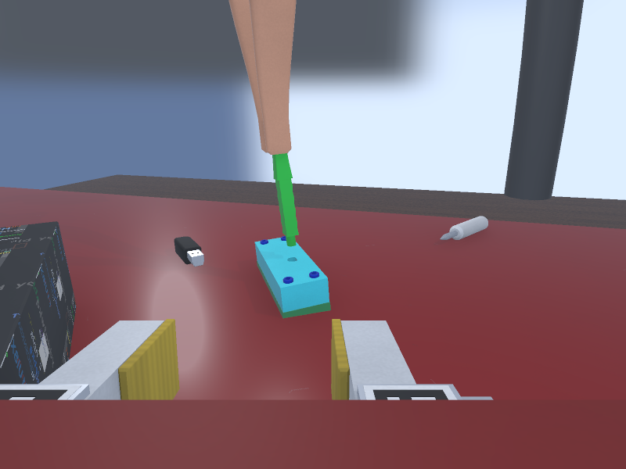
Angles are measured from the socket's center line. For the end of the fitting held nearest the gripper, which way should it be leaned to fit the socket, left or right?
right
